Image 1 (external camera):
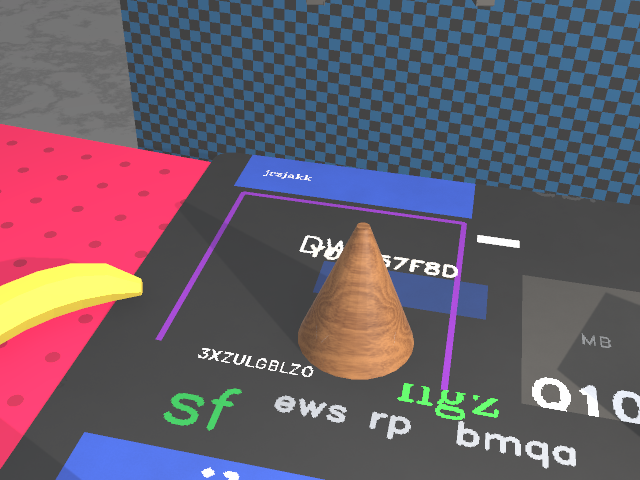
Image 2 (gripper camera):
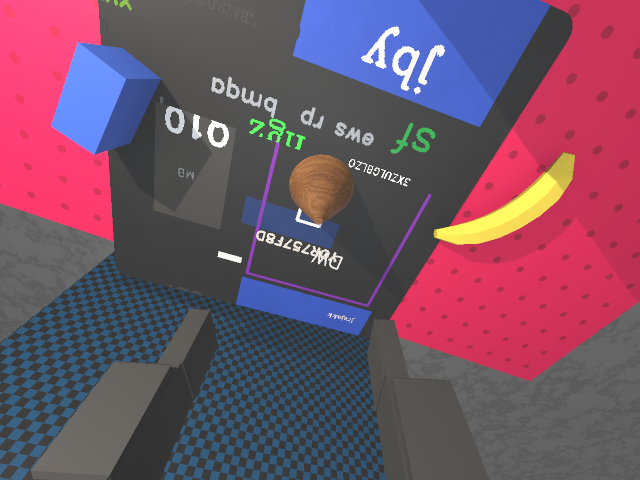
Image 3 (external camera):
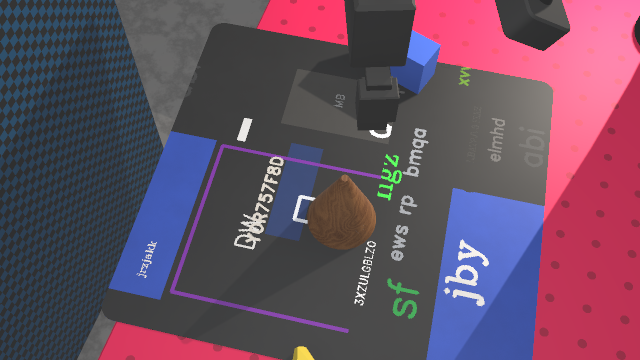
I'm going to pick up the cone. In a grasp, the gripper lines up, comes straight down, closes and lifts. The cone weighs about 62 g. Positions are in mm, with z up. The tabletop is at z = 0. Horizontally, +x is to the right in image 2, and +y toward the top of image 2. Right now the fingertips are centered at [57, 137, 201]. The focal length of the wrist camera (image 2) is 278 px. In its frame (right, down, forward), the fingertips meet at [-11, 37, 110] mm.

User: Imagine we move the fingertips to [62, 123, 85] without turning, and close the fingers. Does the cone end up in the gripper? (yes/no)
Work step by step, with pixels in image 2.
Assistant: Open fingertips: [277, 224] and [356, 229]
Their height above the table: 85 mm
Way in: clear.
Between the pads: nothing. They close 7 mm short of it.
Answer: no

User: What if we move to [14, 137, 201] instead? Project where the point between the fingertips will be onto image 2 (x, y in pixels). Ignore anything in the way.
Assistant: [183, 329]

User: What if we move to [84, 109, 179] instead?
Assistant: [351, 336]

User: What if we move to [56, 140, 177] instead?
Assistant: [296, 285]

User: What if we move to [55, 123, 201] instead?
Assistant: [287, 355]

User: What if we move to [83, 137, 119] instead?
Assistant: [347, 233]

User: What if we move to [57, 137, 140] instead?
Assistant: [304, 250]

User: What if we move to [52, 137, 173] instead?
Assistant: [287, 286]
